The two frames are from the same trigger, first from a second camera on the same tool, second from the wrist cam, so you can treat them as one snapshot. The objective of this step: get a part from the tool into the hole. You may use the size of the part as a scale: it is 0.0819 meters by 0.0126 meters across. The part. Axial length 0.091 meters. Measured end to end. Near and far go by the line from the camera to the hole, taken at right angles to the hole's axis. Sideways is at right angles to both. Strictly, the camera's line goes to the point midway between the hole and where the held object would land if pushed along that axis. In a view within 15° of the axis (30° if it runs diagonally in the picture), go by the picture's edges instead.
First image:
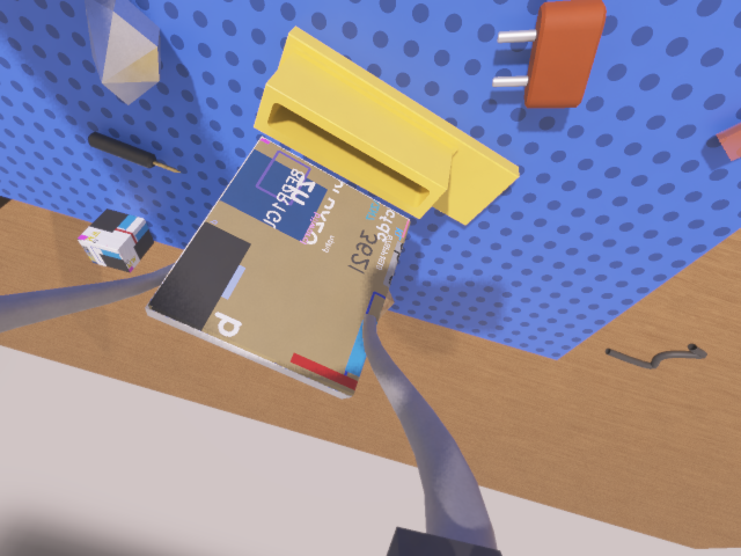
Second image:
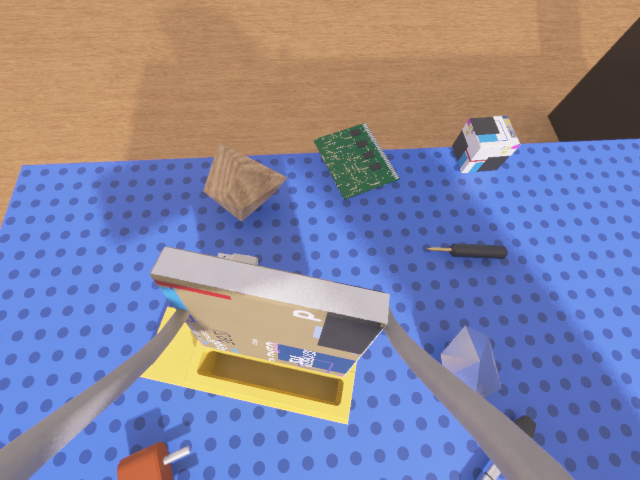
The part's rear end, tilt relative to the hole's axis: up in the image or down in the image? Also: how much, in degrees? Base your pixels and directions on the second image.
10 deg up
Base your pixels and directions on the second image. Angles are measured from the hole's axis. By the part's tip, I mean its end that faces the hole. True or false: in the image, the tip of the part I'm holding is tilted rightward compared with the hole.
False
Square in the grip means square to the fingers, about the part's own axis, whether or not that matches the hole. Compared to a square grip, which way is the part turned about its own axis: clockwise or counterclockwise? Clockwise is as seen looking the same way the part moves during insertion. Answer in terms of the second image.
clockwise
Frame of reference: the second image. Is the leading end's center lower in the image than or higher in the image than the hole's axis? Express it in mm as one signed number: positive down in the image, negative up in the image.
-14
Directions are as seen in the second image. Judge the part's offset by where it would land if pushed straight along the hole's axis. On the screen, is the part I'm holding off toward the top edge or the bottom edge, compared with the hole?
top
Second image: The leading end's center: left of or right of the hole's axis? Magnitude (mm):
3 mm right
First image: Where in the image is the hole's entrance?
[350, 159]
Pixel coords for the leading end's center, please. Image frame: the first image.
[336, 186]
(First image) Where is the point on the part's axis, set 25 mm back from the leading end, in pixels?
[317, 225]
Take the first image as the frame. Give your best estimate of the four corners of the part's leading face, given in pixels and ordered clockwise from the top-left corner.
[262, 136], [410, 220], [401, 229], [259, 150]
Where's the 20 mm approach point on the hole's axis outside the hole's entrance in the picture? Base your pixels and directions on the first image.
[339, 184]
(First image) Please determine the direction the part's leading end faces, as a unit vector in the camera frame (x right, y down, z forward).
[0.31, -0.81, 0.49]
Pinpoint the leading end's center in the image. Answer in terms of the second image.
[275, 350]
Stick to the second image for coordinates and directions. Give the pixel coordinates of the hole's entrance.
[270, 376]
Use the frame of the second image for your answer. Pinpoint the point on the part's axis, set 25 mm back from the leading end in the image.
[274, 337]
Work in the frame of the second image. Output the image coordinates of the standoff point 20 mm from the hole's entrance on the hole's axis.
[266, 376]
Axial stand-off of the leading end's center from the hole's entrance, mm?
6 mm
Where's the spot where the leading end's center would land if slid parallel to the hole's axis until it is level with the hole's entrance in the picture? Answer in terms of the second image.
[276, 351]
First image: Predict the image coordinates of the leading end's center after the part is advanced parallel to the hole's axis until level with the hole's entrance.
[339, 178]
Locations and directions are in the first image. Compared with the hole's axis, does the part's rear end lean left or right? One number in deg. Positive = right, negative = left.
-2
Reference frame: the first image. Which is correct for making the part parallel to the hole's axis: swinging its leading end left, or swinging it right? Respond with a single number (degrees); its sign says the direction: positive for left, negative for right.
2
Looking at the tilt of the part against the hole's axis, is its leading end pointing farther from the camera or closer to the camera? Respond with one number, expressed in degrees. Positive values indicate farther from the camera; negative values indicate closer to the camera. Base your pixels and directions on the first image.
-10
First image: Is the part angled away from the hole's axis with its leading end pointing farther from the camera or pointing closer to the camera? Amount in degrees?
10 deg closer
